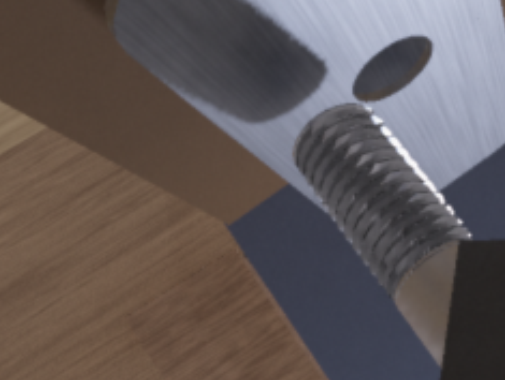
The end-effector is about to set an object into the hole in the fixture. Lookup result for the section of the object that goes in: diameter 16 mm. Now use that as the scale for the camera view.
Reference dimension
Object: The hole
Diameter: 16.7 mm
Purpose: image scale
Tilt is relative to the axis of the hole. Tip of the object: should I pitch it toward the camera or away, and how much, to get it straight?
Toward, 13°
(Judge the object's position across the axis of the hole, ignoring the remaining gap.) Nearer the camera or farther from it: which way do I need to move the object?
Farther from it.
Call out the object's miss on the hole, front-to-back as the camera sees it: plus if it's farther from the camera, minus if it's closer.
-7.5 mm
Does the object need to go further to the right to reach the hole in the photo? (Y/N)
Y
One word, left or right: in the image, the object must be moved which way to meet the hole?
right
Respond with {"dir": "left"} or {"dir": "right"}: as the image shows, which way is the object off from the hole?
{"dir": "left"}
